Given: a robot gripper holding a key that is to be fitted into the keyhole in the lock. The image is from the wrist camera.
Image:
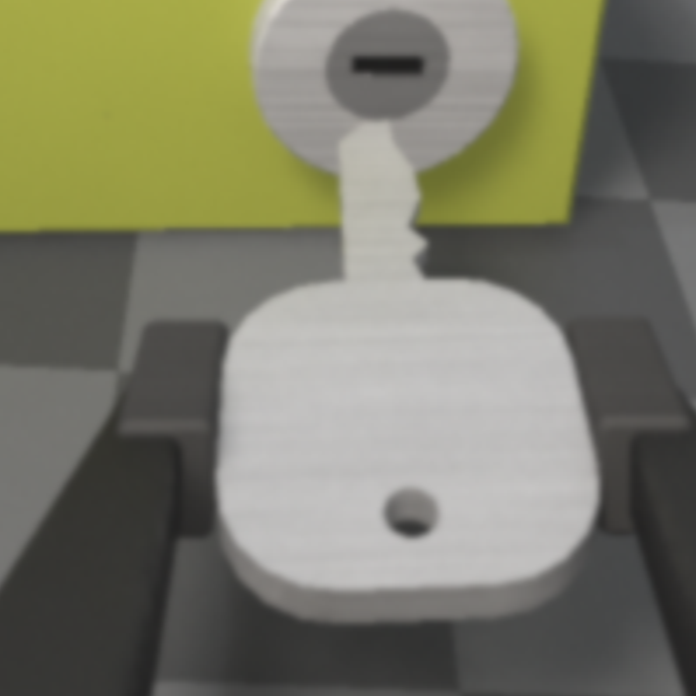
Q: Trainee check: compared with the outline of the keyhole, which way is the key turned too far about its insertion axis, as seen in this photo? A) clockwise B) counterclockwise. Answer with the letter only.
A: B
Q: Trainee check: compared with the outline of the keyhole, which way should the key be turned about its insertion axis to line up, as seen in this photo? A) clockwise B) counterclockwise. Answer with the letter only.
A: A
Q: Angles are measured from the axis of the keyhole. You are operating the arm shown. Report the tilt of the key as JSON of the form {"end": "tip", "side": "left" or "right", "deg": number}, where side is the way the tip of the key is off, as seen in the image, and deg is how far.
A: {"end": "tip", "side": "right", "deg": 6}
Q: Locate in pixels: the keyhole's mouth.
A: [388, 65]
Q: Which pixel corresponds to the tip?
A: [376, 129]
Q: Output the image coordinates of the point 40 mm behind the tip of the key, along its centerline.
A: [406, 477]
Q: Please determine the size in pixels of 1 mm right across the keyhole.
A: 9.3
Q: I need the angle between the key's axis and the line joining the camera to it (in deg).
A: 37°
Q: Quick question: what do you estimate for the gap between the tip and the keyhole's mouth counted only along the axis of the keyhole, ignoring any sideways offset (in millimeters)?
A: 10.6 mm
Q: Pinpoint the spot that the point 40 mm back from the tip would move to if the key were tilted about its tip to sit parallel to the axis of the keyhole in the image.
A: [463, 468]
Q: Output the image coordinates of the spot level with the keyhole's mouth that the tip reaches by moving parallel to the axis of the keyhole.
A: [361, 68]
